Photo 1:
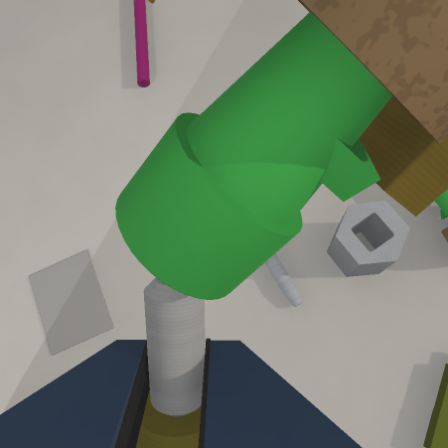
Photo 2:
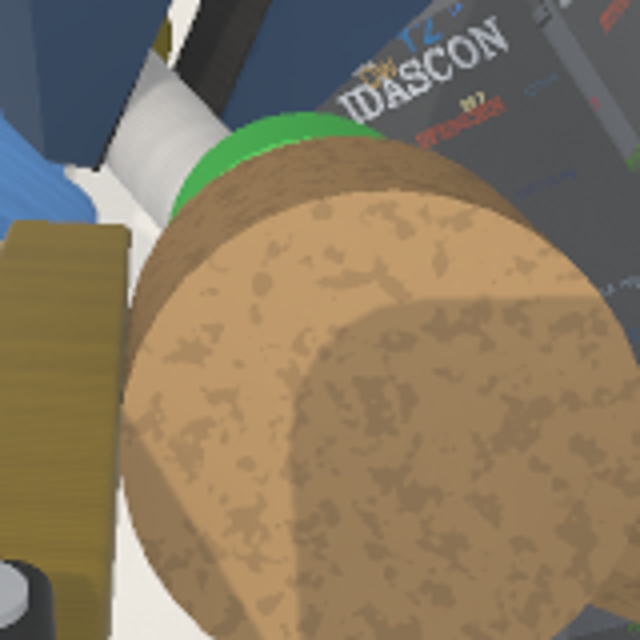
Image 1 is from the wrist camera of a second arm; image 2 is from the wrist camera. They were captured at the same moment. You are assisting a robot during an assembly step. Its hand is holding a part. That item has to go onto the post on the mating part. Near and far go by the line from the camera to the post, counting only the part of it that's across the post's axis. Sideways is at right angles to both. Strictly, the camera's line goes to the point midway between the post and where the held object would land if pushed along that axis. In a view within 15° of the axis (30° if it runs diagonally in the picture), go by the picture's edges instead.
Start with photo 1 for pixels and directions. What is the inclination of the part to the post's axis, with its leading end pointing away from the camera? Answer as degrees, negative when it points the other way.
25
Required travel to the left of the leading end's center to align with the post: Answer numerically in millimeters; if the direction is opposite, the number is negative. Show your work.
Leading end at (179,239), post at (173,278)
Gap along the axis ≈ 7.1 mm
Pushed straight on, it lands at (181,288)
Its miss has a component of 7.3 px to the right
Scale that way ≈ 6.99 px/mm
Offset = 7.3 / 6.99 = 1.0 mm
Answer: 1.0
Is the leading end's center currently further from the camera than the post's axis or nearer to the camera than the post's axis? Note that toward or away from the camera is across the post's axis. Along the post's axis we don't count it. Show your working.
Photo 1: leading end at (179,239), post at (173,278)
Photo 2: leading end at (303,248), post at (242,232)
Let g be the gap along the axis, d the offset away from photo 1's camera, and s the offset to the right in photo 1
s ≈ 1.0 mm
In photo 1 it looks 5.1 mm out along the axis: 0.93 g + 0.38 d = 5.1
In photo 2 it looks 2.5 mm across the axis (right is positive): -0.79 d - 0.61 s = 2.5
Solving: g = 7.1 mm, d = -3.9 mm
Answer: nearer
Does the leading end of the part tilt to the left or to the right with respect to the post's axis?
left
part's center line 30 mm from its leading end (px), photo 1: (356,49)
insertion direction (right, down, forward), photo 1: [0.00, 0.95, 0.31]
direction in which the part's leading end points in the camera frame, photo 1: [-0.62, 0.61, 0.49]
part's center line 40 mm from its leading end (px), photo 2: (364,405)
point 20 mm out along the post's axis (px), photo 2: (399,408)
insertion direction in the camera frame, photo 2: [-0.46, -0.58, 0.67]
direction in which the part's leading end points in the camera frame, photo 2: [0.06, -0.17, 0.98]
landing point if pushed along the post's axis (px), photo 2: (249,190)
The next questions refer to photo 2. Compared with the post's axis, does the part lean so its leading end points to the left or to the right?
right
